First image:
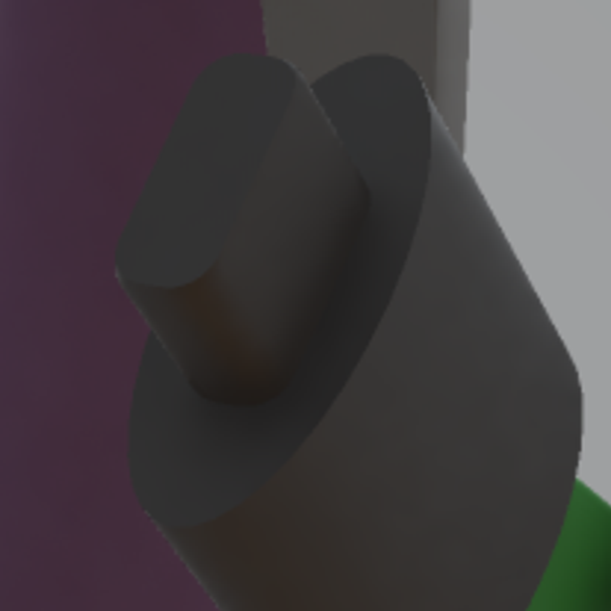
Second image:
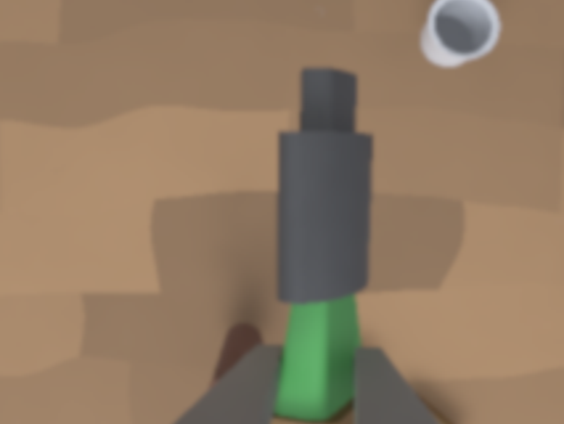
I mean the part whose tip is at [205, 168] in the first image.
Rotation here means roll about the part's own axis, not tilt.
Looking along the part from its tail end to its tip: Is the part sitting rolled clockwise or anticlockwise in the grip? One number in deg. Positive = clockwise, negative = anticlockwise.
-21
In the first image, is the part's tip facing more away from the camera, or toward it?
toward
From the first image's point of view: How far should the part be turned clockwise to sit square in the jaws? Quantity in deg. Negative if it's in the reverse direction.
-21
